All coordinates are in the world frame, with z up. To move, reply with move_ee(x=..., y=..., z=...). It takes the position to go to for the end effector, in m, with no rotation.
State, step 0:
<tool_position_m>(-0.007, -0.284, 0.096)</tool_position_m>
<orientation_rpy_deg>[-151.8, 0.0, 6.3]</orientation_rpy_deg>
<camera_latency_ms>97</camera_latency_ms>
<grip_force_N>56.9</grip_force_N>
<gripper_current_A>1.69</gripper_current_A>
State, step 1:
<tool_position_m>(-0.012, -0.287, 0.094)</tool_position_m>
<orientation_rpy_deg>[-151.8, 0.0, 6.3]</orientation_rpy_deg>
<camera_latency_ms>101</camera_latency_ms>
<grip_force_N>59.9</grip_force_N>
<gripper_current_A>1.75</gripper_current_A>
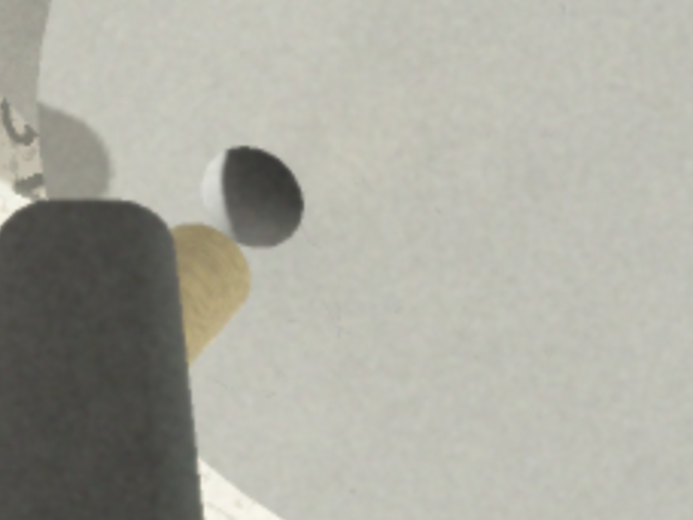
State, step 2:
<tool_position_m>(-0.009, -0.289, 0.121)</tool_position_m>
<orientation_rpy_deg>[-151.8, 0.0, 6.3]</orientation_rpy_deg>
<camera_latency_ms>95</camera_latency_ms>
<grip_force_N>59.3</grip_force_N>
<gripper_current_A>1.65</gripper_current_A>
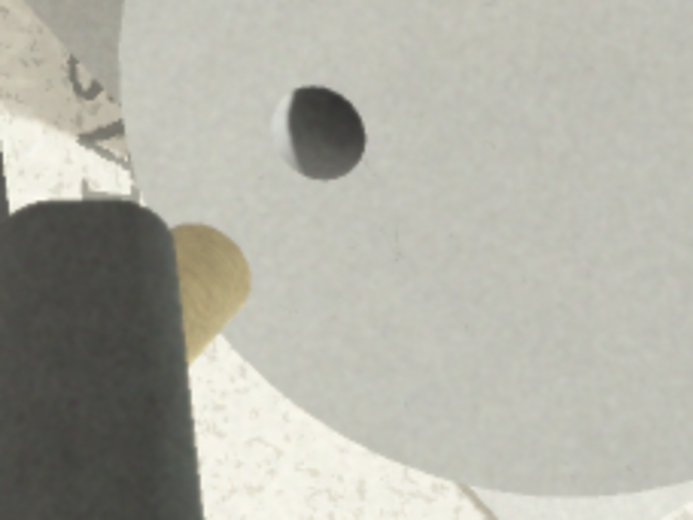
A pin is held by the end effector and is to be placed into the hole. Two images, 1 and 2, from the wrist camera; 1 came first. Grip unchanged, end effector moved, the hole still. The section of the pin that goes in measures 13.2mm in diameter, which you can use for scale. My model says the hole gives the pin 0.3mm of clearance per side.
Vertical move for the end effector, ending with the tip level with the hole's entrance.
move_ee(x=-0.009, y=-0.289, z=0.083)
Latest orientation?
[-151.8, 0.0, 6.3]
